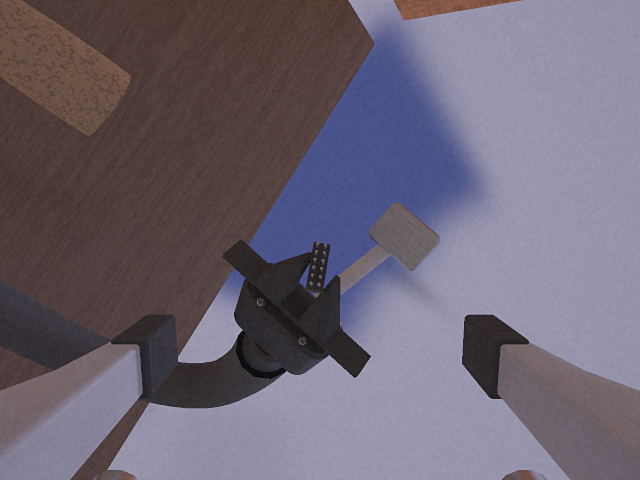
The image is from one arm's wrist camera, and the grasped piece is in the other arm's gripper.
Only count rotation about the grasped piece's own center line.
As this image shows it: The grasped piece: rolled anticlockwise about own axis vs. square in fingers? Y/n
yes
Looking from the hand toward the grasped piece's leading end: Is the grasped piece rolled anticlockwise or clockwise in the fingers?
clockwise
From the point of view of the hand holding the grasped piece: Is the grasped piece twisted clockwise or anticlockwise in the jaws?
clockwise
